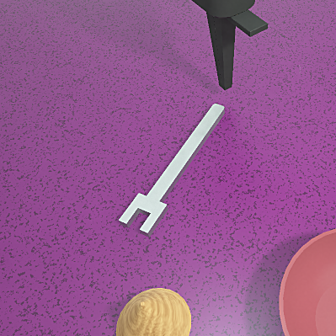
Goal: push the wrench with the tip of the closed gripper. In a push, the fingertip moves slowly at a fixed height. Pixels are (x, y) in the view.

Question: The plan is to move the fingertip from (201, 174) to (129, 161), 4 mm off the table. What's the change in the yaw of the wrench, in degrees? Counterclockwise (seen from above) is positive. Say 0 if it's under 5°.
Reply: -27
